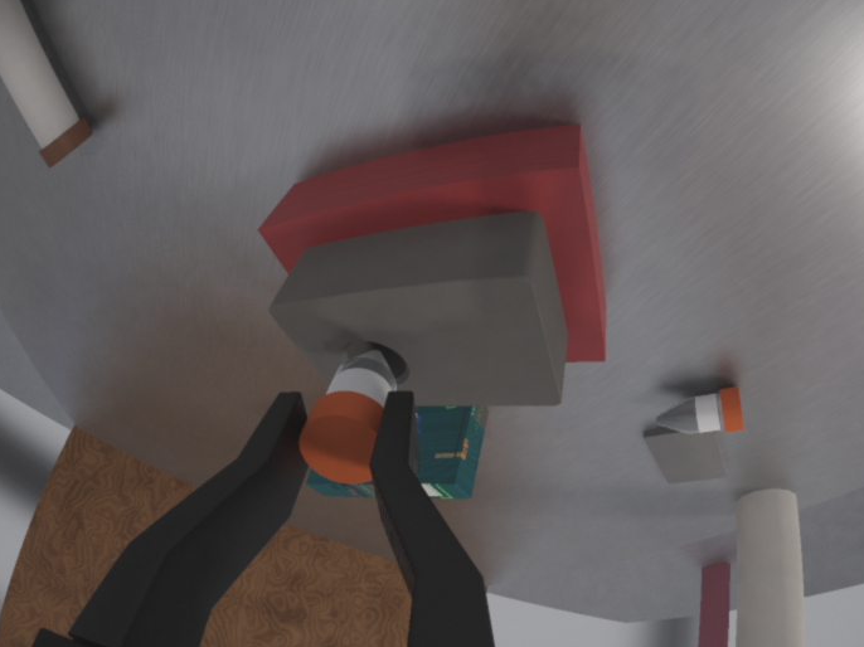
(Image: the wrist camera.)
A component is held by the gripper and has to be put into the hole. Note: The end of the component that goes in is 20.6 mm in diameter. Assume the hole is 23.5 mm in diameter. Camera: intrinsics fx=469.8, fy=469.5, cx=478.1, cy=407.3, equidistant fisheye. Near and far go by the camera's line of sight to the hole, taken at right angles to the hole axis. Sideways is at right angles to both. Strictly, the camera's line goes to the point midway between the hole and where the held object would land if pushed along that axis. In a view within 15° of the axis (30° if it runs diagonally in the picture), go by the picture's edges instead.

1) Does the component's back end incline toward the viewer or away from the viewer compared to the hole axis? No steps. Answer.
Toward
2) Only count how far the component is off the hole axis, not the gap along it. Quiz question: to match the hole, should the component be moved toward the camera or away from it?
Away from it
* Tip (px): (375, 355)
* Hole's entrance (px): (374, 364)
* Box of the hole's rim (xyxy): [345, 344, 404, 383]
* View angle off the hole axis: 57°
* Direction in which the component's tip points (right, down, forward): [0.00, -0.59, 0.80]
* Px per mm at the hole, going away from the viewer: 1.5
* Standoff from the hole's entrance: 1 mm
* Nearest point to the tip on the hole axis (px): (373, 367)
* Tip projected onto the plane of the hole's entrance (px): (376, 353)
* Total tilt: 24°
